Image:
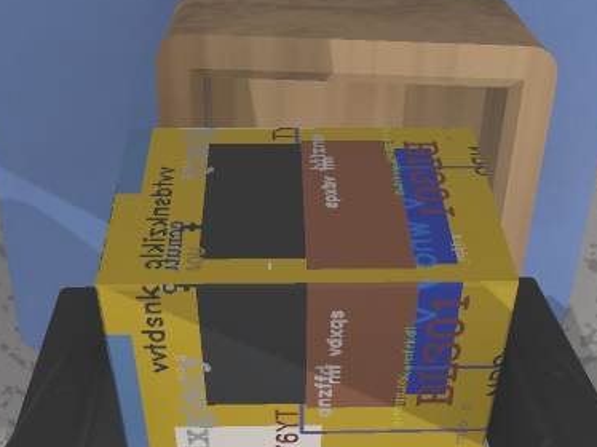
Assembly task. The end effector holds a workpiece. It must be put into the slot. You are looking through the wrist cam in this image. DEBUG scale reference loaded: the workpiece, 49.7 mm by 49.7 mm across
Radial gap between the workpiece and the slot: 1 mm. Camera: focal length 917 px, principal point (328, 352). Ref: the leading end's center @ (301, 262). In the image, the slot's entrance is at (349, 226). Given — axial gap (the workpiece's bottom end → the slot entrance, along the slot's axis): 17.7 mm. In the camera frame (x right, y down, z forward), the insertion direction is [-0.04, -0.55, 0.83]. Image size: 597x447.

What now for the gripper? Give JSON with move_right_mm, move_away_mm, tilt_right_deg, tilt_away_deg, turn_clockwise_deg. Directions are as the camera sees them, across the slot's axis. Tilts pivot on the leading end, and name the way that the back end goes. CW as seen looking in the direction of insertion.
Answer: {"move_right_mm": 8.8, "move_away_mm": 3.0, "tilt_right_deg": 0, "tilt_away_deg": -10, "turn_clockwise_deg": 2}
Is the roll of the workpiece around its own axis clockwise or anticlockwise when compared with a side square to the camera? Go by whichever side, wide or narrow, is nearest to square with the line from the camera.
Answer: clockwise
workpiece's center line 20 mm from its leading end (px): (304, 344)
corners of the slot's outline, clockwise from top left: (202, 80), (510, 90), (470, 347), (210, 343)
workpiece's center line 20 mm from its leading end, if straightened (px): (303, 326)
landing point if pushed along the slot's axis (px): (299, 215)
